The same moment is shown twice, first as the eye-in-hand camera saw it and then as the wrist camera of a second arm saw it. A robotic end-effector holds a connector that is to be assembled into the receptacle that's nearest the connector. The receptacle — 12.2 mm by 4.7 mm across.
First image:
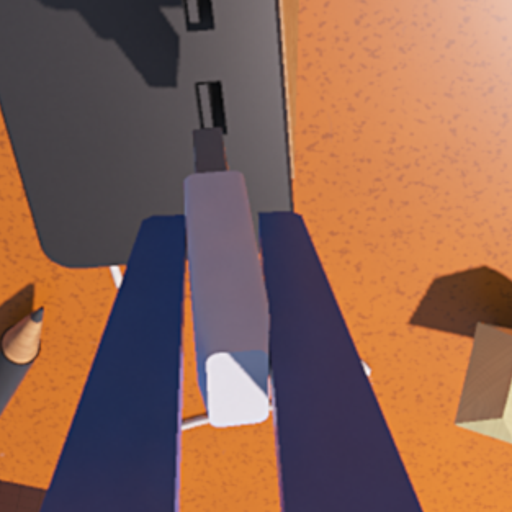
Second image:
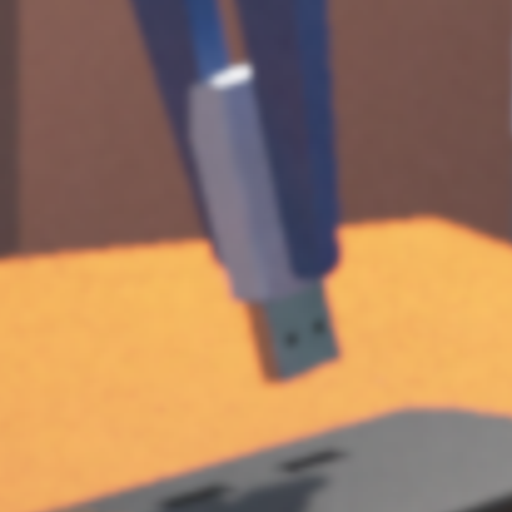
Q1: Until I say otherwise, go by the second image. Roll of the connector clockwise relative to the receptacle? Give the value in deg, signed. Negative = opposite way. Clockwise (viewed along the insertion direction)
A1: 4
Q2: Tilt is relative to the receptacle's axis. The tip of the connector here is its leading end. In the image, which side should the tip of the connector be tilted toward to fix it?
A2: Left
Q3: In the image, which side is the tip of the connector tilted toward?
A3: Right
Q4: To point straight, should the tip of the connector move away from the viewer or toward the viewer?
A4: toward
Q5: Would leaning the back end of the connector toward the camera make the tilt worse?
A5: Yes
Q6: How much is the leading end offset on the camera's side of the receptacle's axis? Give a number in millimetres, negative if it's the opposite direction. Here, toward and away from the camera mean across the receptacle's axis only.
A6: 1.0
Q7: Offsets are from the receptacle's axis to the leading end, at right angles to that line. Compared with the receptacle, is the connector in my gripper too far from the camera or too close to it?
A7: It's too close to the camera.
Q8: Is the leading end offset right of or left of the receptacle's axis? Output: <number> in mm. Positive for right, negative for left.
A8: -0.4
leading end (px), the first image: (208, 160)
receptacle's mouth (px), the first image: (211, 109)
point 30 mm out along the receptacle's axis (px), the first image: (211, 253)
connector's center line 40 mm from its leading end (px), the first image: (236, 371)
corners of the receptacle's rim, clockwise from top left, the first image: (193, 82), (221, 80), (228, 134), (200, 137)
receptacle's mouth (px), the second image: (311, 460)
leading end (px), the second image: (303, 372)
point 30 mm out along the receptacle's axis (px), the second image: (299, 248)
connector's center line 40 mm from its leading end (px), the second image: (237, 92)
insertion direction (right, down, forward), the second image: [0.06, 0.99, 0.15]
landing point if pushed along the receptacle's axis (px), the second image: (308, 462)
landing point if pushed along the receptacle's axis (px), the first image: (207, 105)
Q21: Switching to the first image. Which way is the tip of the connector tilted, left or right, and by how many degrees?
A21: Left, 5 degrees
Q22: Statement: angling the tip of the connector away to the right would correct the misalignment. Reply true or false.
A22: true
